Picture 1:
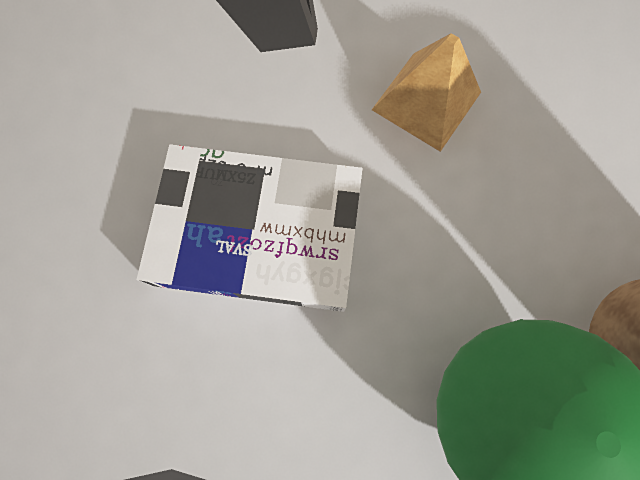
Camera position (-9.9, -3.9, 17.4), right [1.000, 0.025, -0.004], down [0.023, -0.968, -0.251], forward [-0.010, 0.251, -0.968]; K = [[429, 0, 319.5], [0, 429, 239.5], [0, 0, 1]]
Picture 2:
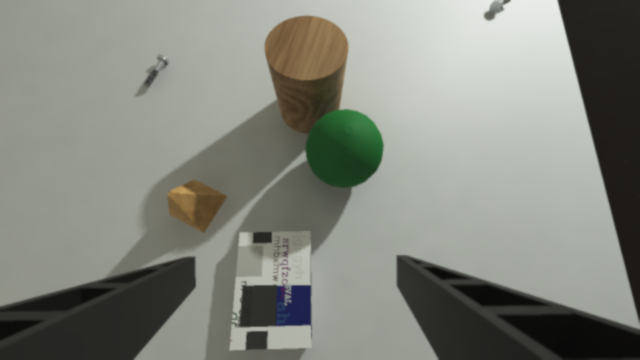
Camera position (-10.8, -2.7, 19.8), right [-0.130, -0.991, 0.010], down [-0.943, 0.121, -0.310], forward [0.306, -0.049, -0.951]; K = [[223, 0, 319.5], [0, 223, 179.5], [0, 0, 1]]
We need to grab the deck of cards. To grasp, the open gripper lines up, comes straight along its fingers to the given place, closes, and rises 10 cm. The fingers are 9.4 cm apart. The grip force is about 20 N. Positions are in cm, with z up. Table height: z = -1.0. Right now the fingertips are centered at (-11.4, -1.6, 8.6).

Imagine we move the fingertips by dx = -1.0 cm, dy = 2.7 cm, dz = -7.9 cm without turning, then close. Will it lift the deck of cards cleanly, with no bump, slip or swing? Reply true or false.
true

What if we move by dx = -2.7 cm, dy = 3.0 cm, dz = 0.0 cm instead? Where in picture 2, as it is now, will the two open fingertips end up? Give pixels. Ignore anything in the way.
(120, 350) and (342, 347)

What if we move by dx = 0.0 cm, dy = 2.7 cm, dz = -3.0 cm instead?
(174, 274) and (334, 272)

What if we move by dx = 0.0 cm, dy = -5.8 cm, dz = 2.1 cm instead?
(318, 255) and (558, 253)
